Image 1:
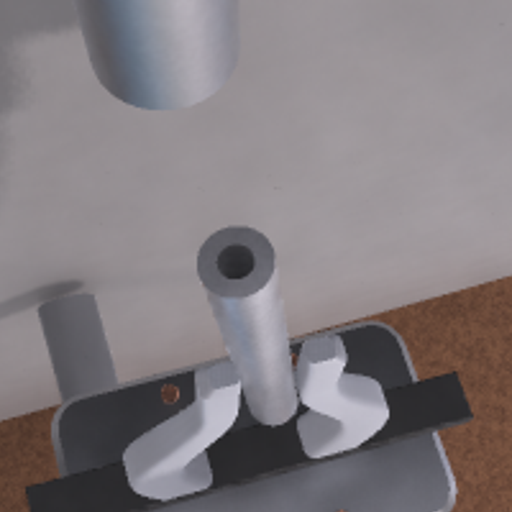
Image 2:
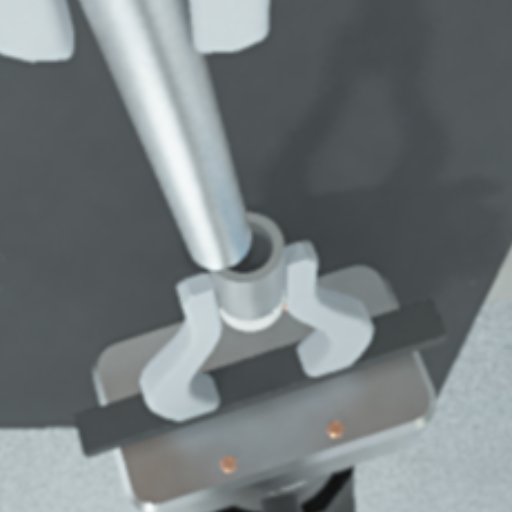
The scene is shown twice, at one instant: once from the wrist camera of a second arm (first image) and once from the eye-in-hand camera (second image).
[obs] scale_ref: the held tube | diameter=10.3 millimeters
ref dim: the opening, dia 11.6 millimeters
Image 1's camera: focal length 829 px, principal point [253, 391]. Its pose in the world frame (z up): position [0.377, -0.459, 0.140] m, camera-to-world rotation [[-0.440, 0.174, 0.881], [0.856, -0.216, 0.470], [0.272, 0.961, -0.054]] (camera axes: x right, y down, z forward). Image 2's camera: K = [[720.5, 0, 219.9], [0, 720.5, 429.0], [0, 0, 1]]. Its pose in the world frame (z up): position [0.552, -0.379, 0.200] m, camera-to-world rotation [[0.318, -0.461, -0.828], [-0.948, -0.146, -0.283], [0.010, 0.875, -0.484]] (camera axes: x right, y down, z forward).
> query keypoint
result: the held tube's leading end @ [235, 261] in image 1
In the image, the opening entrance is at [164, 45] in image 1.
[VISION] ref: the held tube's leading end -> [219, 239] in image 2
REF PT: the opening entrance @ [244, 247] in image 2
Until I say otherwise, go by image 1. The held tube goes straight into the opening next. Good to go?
Not yet. Swing the held tube's tail end 5° left, pivoting on its tip. Move the held tube 5.1 mm left and 12.6 mm away from the camera. Then slide it straight in.
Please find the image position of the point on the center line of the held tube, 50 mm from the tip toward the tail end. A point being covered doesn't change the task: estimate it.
[266, 376]
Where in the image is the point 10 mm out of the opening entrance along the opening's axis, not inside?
[174, 105]
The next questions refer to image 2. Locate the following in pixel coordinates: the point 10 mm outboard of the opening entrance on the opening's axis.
[241, 220]
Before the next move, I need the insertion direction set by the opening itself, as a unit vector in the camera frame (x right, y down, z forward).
[0.09, 0.26, 0.96]
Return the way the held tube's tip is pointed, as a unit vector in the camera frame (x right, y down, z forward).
[0.17, 0.25, 0.95]
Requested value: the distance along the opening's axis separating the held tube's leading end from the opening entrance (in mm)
26.3 mm
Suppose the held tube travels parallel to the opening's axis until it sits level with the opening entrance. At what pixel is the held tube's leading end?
[231, 309]
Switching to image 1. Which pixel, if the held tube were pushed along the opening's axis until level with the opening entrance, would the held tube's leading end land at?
[227, 144]
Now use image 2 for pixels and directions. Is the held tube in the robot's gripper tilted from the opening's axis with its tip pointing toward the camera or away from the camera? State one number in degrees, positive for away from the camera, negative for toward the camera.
0
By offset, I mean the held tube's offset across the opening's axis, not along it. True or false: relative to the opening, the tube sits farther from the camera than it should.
False
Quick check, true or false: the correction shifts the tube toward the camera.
False
